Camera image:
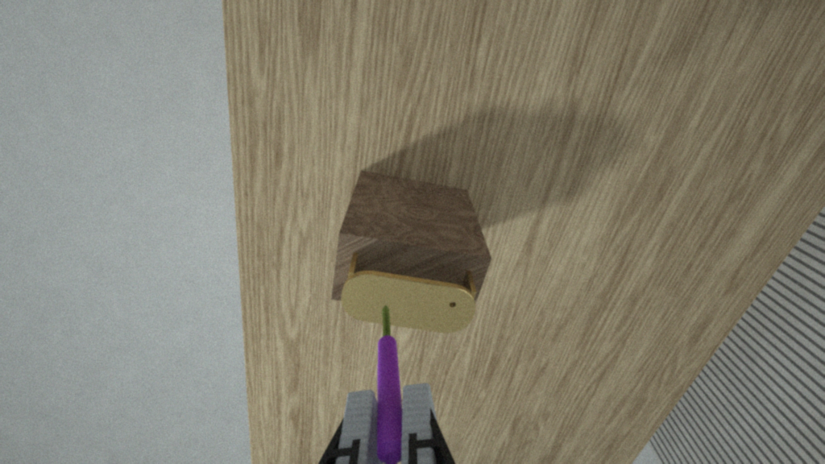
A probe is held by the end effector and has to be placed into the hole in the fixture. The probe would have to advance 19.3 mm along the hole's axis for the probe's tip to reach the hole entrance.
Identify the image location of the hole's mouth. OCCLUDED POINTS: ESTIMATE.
[452, 304]
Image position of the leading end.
[385, 305]
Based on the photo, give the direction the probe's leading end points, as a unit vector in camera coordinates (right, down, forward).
[-0.08, -0.23, 0.97]
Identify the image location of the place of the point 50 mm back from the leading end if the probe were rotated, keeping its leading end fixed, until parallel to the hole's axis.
[378, 382]
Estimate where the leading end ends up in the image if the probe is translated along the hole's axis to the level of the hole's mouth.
[387, 283]
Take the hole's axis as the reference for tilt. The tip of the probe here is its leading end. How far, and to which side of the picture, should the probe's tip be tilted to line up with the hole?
5° to the right
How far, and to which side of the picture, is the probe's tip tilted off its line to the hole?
5° to the left
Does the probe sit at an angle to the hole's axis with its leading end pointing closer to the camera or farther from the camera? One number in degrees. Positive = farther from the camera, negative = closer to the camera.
15
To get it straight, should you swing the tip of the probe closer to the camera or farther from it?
closer
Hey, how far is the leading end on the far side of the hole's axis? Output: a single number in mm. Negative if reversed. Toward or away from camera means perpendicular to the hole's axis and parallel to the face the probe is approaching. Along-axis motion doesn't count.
-17.0
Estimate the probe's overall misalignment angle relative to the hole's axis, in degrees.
16°
